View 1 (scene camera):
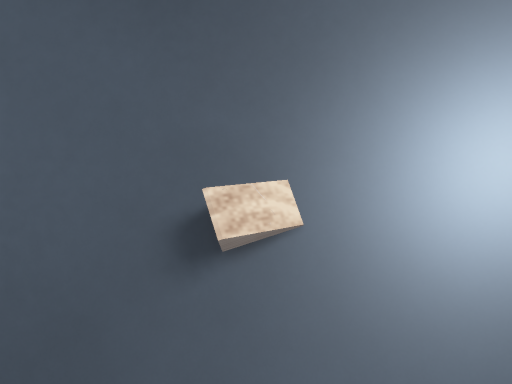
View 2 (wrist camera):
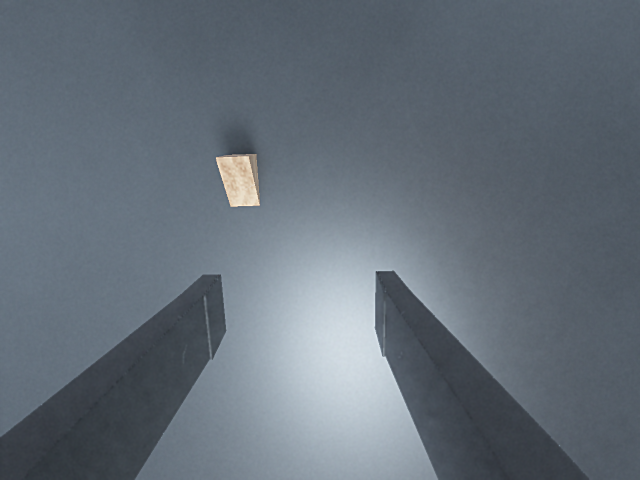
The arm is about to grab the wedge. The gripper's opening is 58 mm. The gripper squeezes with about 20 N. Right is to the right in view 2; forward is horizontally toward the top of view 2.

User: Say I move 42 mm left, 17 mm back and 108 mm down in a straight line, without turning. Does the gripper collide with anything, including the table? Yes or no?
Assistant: No
